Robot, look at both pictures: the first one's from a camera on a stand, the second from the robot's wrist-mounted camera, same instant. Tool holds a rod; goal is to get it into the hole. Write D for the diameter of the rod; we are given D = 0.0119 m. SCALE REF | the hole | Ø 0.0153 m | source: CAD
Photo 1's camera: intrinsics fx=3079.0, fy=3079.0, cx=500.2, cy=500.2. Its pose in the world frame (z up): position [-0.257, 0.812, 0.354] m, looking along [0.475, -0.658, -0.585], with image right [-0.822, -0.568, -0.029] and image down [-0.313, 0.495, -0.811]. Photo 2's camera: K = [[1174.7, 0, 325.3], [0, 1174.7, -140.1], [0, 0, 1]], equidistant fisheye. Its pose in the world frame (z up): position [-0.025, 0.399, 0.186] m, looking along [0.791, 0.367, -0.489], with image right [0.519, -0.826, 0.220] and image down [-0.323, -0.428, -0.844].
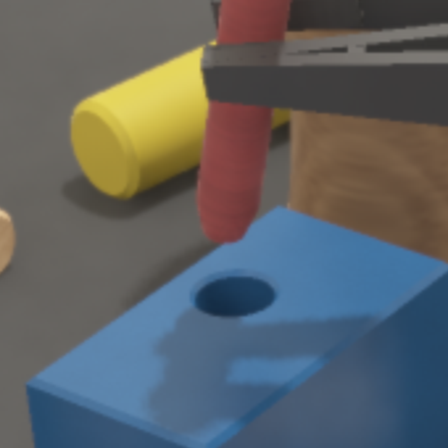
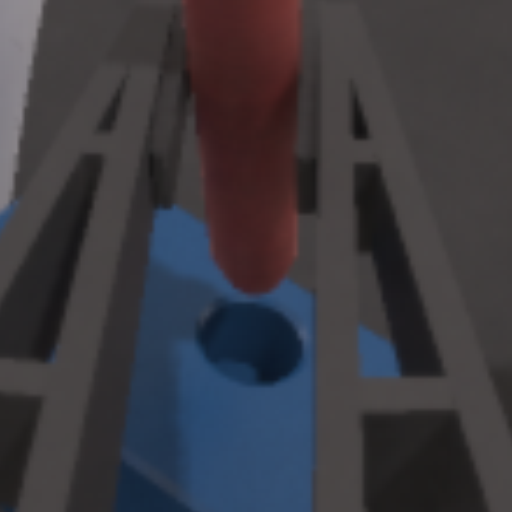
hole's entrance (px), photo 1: x=234, y=293
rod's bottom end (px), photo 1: x=224, y=228
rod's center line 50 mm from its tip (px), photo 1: x=253, y=19
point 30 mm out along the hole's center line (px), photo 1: x=221, y=154
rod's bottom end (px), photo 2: x=255, y=268
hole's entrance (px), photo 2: x=252, y=338
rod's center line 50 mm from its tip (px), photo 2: x=243, y=41
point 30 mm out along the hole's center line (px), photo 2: x=294, y=206
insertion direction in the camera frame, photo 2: [-0.22, 0.84, 0.49]
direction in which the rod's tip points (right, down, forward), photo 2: [-0.02, 0.74, 0.67]
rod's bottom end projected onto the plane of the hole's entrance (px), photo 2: x=236, y=333
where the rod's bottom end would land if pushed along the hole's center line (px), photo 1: x=230, y=299
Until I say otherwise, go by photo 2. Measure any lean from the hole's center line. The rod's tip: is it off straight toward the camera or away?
Away, by 13.8°.
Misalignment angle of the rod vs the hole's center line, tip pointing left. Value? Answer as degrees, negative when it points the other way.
-8.9
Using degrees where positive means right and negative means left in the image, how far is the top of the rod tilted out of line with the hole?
-8.9°
